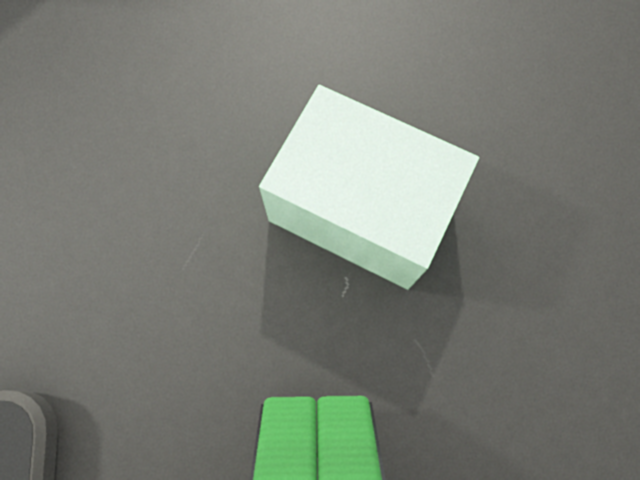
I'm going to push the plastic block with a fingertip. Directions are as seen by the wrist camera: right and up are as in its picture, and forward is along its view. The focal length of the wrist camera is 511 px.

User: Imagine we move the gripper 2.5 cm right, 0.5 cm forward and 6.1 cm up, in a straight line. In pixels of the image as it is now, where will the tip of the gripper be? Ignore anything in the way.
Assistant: (426, 146)

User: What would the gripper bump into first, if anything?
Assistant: The plastic block

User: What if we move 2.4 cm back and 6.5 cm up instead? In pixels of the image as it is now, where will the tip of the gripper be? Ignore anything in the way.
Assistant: (315, 89)

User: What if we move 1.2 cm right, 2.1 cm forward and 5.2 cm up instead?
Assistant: (363, 192)
